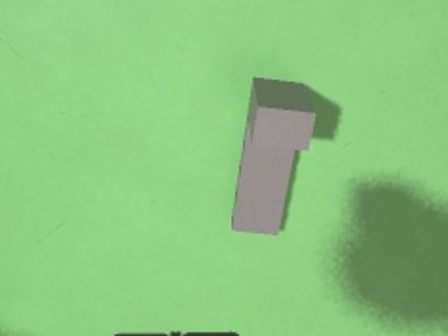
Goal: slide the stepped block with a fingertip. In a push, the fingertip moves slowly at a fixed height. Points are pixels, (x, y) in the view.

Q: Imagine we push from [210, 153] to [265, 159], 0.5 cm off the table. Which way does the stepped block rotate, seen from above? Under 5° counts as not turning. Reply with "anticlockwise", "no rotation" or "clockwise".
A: anticlockwise
